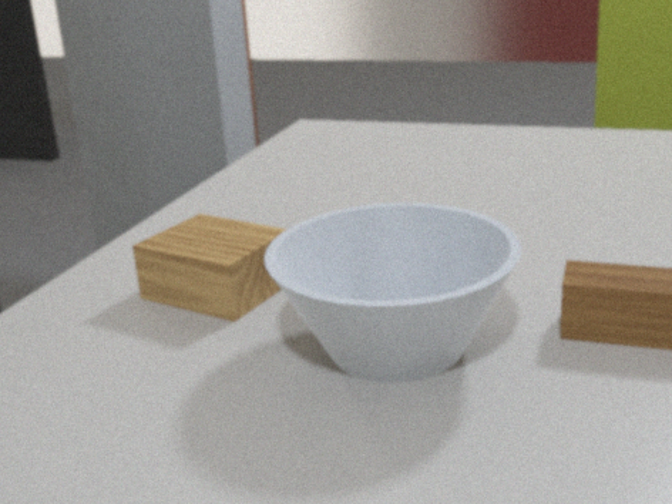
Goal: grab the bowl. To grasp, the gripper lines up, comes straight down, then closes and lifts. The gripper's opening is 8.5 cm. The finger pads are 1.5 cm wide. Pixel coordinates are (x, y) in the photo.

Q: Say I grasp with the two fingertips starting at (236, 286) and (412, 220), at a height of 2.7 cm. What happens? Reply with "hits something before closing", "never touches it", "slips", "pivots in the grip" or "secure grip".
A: slips
